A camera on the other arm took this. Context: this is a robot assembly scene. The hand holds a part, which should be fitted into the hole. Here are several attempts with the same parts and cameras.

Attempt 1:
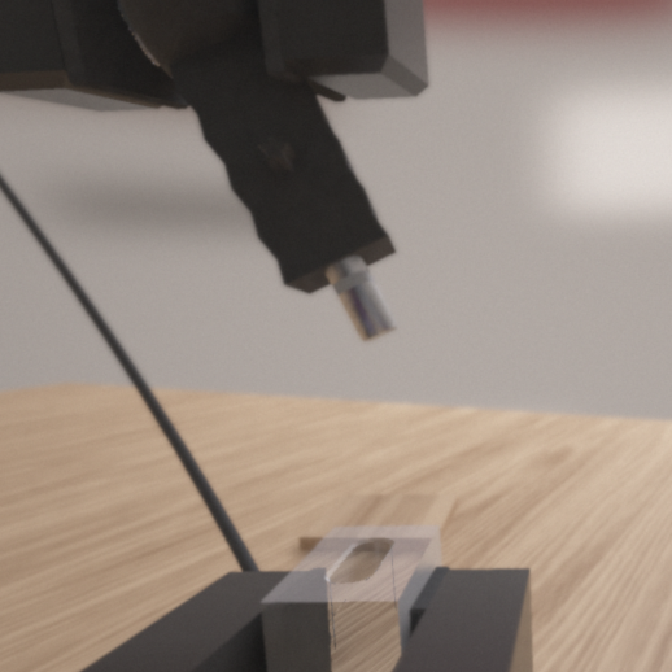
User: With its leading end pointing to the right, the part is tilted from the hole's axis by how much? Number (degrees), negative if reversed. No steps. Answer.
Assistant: +23.8
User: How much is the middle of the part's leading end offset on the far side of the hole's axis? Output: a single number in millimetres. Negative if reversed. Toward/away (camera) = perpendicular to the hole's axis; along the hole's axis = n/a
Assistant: +4.9
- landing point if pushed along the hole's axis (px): (396, 541)
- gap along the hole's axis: 29.1 mm

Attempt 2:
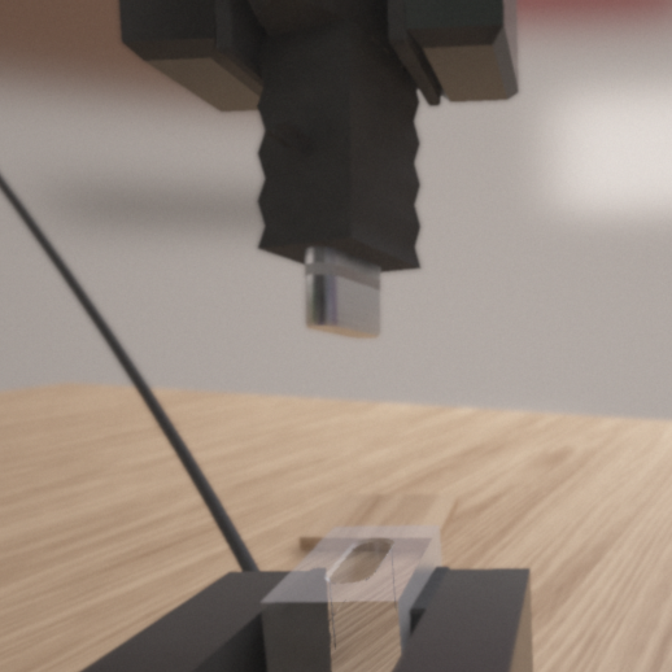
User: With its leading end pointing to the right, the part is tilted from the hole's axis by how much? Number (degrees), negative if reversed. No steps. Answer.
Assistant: -4.0
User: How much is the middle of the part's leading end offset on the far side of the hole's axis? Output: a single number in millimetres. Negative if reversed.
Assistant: +6.1
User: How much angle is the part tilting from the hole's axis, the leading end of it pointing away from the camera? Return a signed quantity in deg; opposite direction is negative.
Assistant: -11.1
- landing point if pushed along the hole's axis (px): (361, 542)
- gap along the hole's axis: 29.5 mm

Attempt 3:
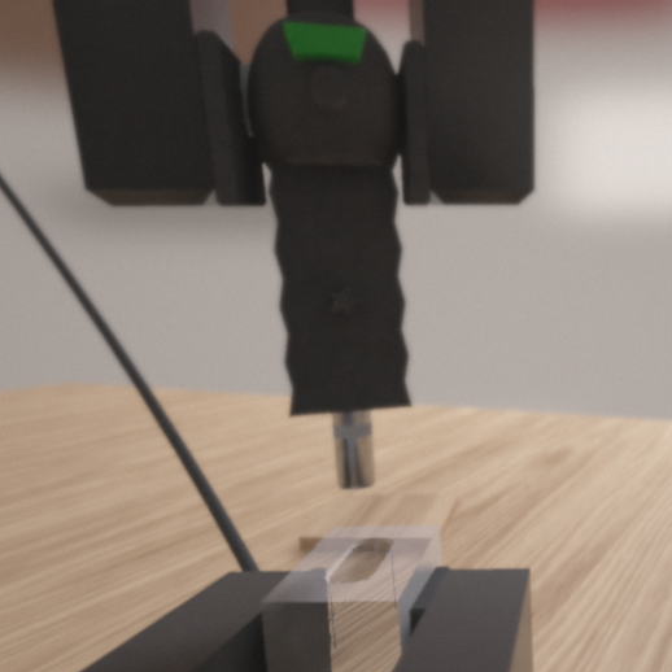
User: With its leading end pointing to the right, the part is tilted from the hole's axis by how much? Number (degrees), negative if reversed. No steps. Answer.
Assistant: 0.0
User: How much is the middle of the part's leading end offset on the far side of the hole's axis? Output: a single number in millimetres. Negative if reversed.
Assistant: 0.0
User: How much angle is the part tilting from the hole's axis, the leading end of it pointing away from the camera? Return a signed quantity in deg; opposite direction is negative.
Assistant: 0.0
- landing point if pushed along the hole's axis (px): (361, 558)
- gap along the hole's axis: 11.3 mm

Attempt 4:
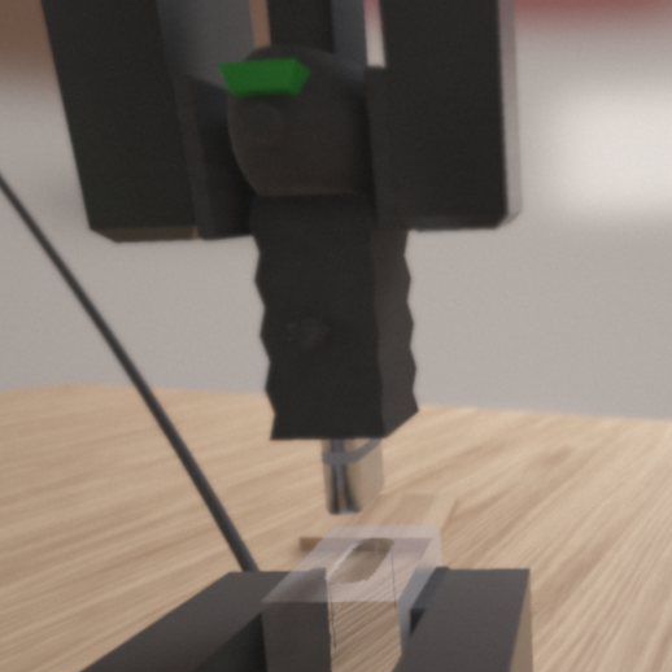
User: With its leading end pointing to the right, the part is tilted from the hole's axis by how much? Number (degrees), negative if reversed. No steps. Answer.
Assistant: 0.0
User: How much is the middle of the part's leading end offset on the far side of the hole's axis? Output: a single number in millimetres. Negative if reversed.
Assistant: 0.0
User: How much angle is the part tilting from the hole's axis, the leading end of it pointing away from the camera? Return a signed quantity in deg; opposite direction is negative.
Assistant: 0.0
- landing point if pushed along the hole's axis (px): (361, 558)
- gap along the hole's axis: 8.2 mm

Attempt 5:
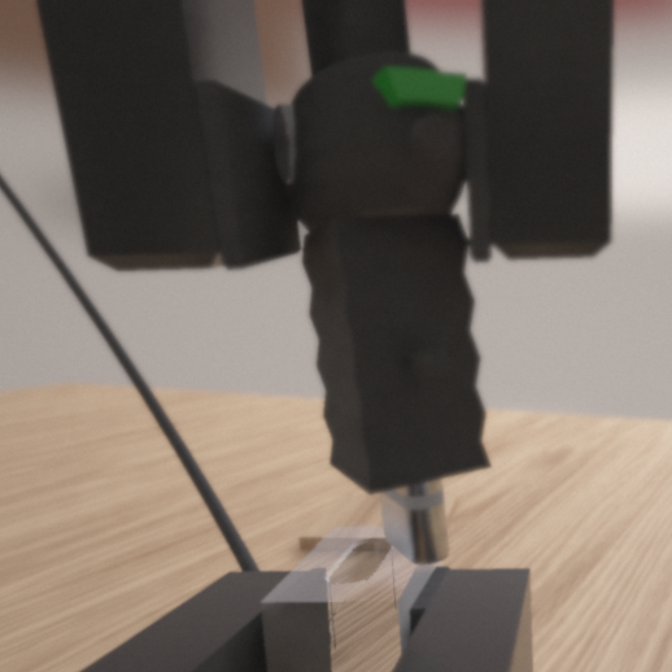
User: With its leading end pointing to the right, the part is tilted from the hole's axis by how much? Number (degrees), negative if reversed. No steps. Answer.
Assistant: +3.0
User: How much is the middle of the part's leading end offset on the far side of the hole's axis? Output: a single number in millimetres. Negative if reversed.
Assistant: -10.2
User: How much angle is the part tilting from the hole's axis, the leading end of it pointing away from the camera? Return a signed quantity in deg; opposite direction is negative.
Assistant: -0.8
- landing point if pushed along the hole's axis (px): (418, 583)
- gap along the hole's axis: 4.7 mm
